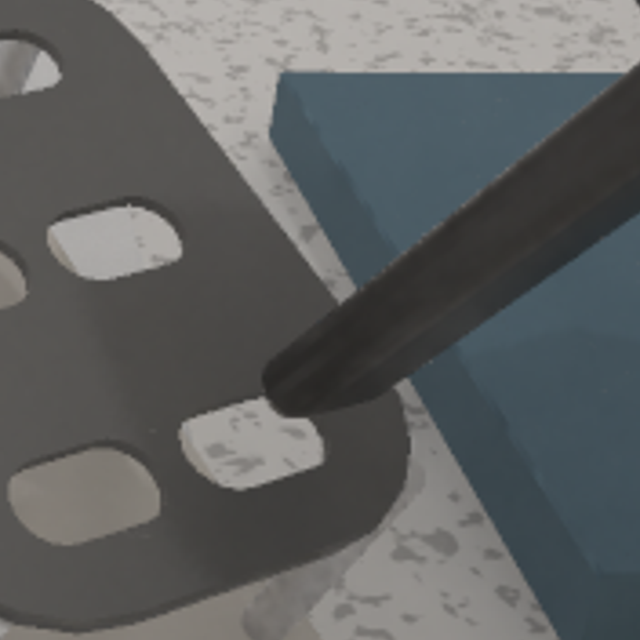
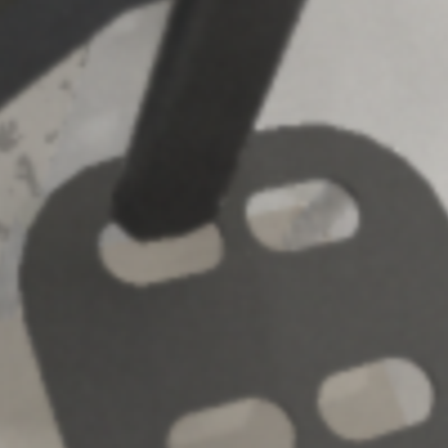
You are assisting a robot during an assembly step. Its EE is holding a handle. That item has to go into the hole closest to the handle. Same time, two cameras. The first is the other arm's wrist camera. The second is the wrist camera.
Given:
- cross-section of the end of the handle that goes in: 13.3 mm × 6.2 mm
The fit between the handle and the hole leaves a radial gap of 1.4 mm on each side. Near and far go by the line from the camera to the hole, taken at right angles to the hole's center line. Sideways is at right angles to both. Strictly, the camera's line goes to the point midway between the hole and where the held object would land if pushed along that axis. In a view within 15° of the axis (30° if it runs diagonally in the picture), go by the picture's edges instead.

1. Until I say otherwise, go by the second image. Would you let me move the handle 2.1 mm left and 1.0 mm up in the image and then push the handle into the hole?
No. That move goes the wrong way. Swing the handle's rear end 4° right and 10° down in the image, pivoting on its leading end. Roll it 2° counterclockwise, as seen from its rear end. Shift the handle 2.1 mm right and 1.0 mm up in the image. Then push it straight in.
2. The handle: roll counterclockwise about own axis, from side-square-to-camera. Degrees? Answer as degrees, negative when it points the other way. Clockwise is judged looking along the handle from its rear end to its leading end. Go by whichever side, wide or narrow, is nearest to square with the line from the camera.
34
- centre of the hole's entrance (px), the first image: (255, 437)
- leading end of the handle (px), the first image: (302, 395)
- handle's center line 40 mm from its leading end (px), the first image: (572, 192)
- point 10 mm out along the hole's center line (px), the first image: (299, 380)
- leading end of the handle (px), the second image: (158, 227)
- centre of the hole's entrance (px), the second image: (163, 243)
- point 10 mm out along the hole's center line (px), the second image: (184, 211)
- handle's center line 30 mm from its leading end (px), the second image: (216, 64)
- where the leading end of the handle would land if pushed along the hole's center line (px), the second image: (146, 247)
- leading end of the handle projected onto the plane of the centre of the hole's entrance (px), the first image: (274, 431)
